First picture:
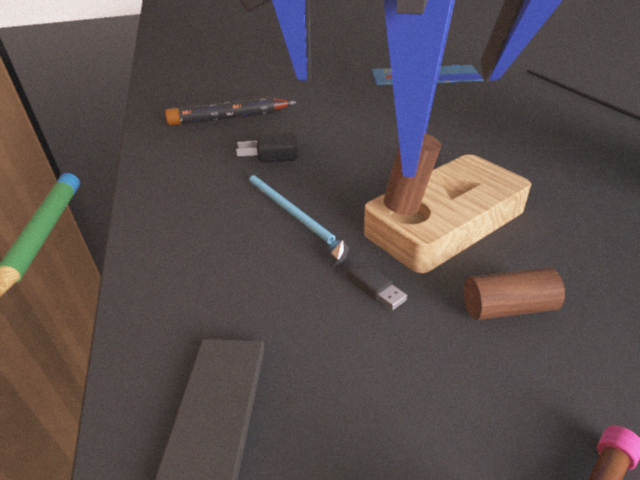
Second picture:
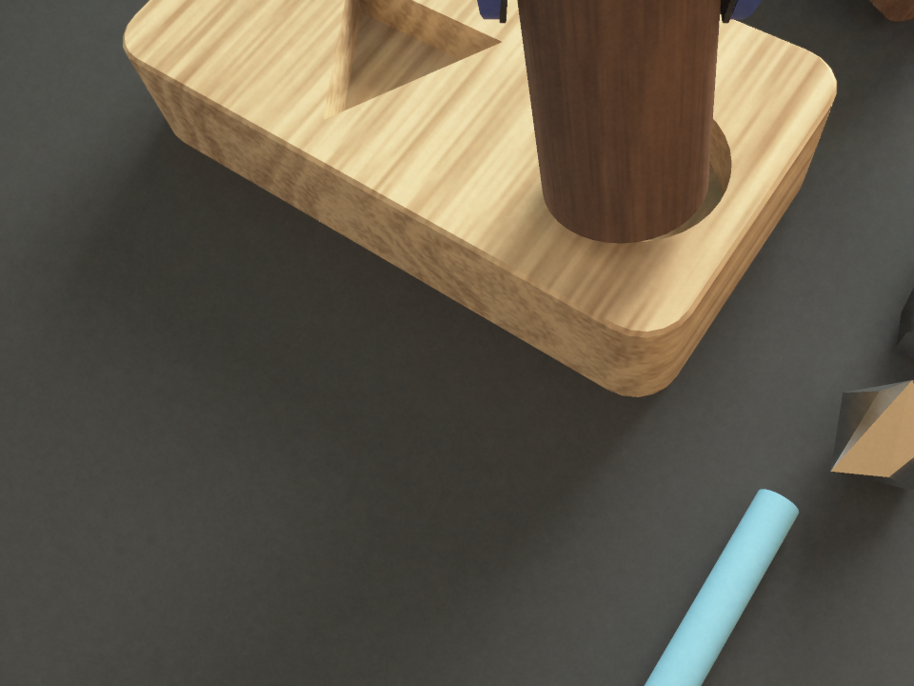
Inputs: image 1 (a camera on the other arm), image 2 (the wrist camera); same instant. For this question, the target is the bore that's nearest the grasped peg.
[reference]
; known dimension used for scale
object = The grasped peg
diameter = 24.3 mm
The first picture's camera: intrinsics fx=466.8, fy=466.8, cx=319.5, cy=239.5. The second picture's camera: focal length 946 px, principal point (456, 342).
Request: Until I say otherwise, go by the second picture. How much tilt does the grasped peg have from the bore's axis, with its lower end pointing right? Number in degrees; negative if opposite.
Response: 4.6
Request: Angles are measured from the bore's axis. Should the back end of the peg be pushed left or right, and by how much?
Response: Right, 4.6°
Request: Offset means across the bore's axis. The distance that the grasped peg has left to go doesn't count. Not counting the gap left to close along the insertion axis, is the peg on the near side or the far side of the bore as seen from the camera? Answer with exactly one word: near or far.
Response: near
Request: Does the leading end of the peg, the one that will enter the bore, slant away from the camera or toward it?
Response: toward
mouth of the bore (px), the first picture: (408, 211)
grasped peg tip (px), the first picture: (401, 204)
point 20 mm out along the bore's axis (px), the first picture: (411, 185)
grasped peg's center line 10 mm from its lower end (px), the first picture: (405, 191)
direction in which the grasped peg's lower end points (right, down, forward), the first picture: [-0.15, 0.77, 0.62]
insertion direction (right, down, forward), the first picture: [0.03, 0.78, 0.63]
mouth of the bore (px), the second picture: (635, 161)
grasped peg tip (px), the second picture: (624, 181)
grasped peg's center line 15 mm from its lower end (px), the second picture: (621, 102)
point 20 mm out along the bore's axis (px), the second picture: (643, 72)
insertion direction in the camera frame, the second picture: [0.11, 0.42, 0.90]
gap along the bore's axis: 3.3 mm
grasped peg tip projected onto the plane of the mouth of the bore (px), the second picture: (623, 193)
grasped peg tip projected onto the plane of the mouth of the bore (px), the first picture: (400, 208)
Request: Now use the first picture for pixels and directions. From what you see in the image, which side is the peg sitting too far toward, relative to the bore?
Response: The left
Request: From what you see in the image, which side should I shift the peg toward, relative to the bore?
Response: The right
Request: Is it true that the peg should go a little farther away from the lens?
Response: No
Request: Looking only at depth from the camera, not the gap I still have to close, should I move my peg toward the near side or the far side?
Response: Toward the near side.
